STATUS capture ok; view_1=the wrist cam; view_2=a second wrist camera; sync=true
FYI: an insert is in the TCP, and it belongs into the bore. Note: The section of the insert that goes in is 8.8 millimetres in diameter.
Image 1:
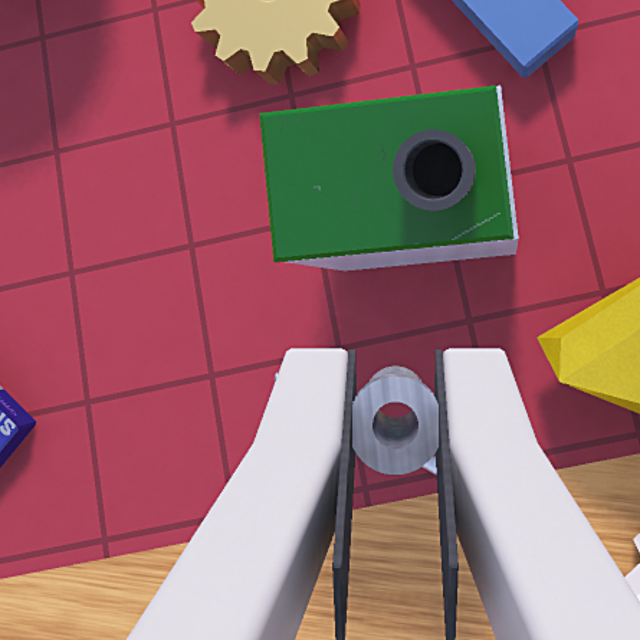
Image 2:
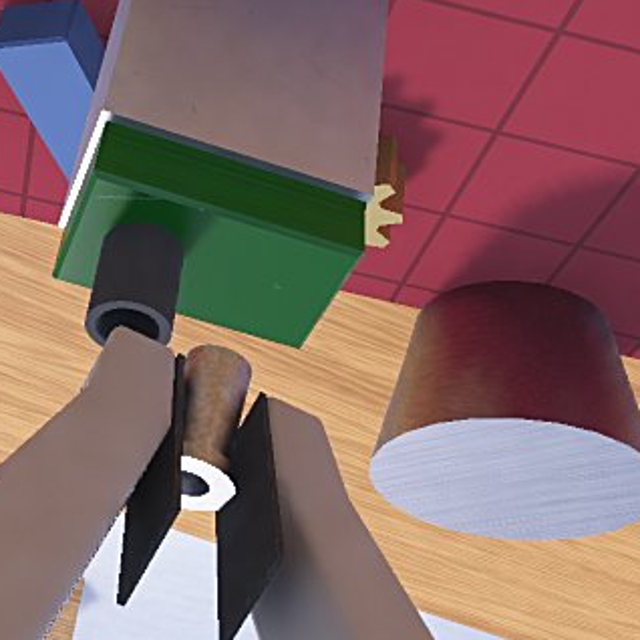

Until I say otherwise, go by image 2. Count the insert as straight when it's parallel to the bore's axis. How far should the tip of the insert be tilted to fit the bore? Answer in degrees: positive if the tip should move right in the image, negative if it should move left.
-7°

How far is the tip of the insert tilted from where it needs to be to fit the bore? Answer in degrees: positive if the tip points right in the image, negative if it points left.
+7°

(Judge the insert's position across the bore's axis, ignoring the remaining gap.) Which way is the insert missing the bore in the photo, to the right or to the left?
It's missing it to the right.

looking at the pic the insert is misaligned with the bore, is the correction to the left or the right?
to the left

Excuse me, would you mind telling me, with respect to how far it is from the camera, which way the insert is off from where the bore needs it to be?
Too near the camera

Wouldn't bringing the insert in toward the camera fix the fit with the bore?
No

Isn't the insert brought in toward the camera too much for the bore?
Yes
